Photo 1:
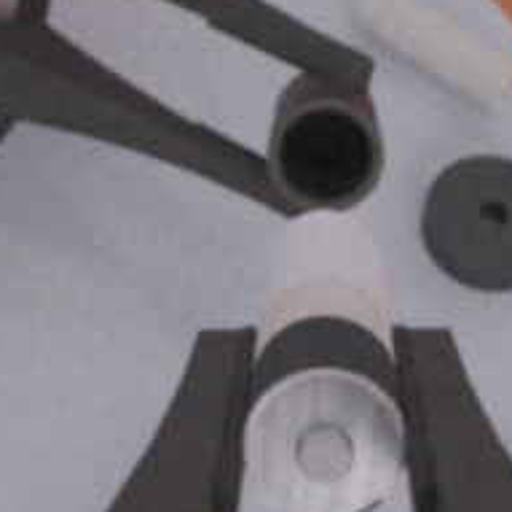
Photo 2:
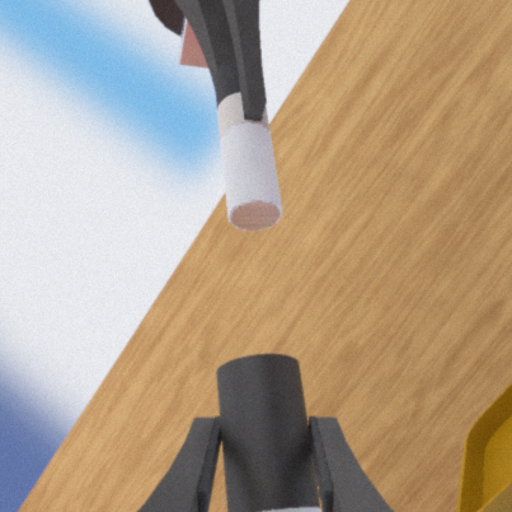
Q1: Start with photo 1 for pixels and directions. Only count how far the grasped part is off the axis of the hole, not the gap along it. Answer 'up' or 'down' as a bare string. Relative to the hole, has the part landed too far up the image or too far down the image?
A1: down
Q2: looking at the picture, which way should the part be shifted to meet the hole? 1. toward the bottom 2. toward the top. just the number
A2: 2
